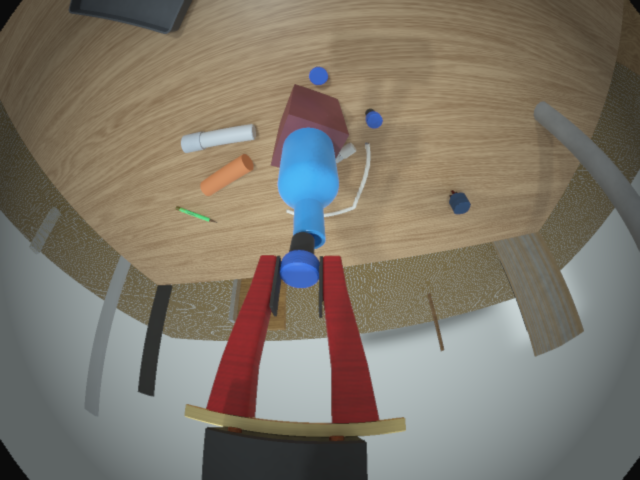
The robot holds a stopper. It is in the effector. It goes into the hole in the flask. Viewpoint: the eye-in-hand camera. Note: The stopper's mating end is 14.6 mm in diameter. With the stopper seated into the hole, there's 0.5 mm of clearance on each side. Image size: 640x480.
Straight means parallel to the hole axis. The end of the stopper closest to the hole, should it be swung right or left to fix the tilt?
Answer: It should be swung left.

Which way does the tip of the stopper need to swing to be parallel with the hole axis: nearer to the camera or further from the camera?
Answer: Nearer

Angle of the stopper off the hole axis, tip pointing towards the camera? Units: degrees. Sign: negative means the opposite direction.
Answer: -11

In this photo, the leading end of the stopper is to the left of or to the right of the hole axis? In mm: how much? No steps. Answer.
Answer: Left, 4 mm

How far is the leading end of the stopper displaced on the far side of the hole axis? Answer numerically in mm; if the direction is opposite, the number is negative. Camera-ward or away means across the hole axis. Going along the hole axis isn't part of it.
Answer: -5

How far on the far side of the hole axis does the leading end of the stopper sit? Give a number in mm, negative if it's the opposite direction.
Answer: -5

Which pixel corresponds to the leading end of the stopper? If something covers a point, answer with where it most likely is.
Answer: (303,240)

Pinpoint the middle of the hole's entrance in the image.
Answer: (309,240)

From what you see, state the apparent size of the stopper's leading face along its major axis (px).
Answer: 23 px

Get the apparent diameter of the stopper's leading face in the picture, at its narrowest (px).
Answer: 17 px

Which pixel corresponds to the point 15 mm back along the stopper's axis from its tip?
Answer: (301,259)

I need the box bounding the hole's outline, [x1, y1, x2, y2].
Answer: [296, 233, 321, 248]

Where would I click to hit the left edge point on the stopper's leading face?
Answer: (291,240)

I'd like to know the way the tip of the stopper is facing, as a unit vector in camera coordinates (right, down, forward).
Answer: [0.00, -0.65, 0.76]

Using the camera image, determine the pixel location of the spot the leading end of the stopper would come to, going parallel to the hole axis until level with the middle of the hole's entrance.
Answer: (303,235)

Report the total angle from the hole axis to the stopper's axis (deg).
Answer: 11°

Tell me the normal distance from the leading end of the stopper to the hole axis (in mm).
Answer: 6 mm
